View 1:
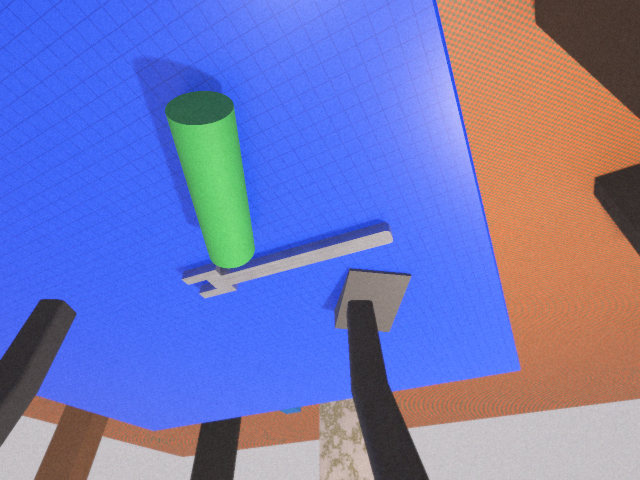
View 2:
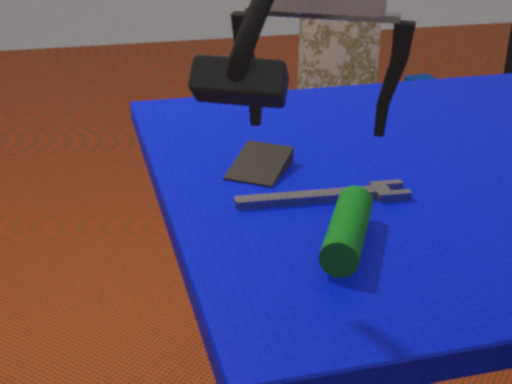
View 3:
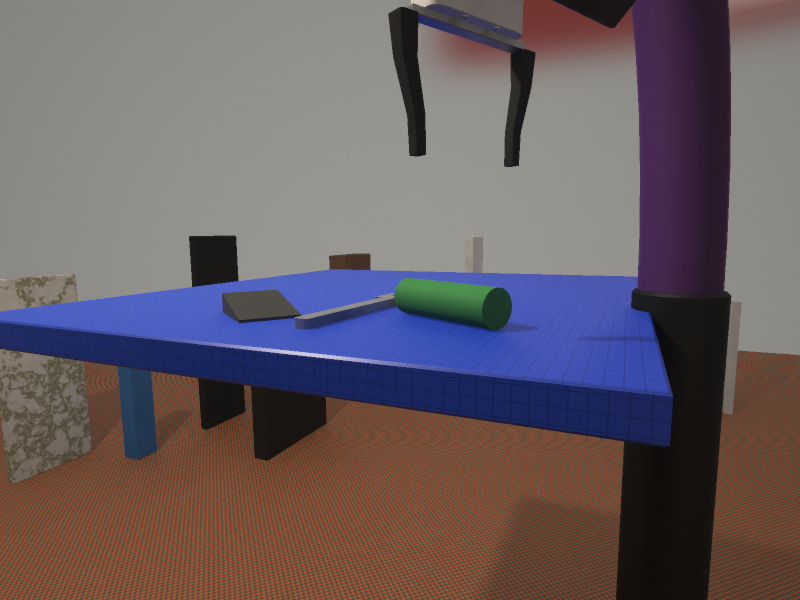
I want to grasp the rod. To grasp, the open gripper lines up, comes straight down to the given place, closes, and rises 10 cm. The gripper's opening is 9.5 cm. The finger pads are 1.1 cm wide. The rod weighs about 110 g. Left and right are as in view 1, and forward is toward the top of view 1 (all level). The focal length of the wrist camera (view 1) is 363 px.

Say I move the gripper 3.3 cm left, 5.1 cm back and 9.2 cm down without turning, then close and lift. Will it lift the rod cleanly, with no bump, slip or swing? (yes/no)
no
